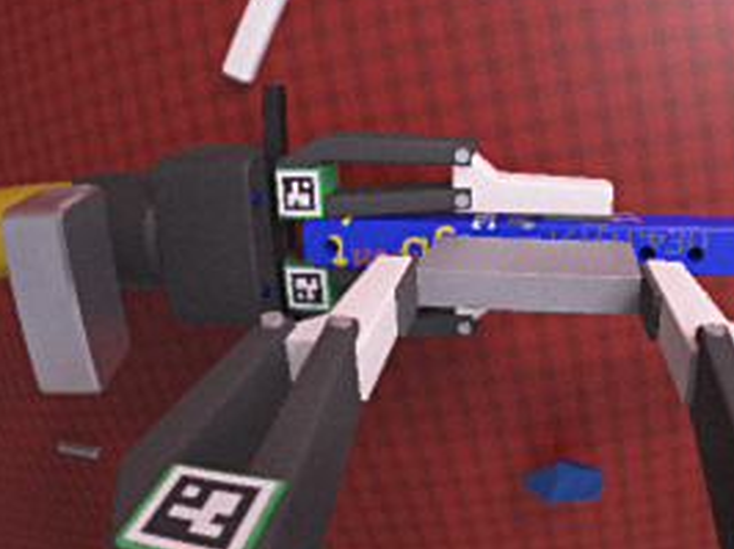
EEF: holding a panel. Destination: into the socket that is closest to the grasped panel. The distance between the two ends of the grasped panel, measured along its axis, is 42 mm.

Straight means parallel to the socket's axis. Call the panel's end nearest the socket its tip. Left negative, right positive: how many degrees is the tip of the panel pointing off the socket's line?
3°

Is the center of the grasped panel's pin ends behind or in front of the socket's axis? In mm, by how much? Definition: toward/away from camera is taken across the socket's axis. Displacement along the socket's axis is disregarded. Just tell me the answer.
6.7 mm in front

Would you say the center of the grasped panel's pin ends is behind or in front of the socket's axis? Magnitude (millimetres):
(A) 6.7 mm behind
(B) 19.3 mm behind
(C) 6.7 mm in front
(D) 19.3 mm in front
C

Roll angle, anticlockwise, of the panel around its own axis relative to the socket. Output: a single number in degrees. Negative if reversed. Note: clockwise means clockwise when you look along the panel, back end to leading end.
0

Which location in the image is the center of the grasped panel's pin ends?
(535, 244)

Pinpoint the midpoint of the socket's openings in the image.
(579, 252)

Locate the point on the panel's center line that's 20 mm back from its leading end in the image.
(532, 264)

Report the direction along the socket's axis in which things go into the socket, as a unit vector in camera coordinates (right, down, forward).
[0.03, -0.28, 0.96]

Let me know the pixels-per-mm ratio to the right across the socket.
3.0

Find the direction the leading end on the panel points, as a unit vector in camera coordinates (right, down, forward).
[0.08, -0.27, 0.96]

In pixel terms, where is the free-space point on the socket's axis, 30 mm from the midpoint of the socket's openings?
(587, 285)

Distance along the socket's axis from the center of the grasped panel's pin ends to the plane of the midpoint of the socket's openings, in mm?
Can't tell exactly at this size: probably 2 to 24 mm. A closer look would help.

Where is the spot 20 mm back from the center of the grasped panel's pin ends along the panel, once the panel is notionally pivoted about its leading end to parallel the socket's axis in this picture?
(535, 265)

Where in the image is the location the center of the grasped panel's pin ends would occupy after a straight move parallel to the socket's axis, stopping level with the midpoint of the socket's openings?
(535, 239)

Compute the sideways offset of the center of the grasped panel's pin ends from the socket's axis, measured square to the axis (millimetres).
15.6
